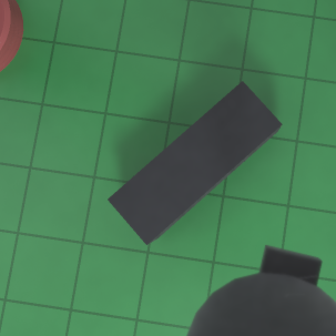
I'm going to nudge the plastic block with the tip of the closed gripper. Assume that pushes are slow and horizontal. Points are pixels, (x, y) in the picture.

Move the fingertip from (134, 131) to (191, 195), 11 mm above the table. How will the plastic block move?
It slides, and turns counterclockwise by about 35° (seen from above).
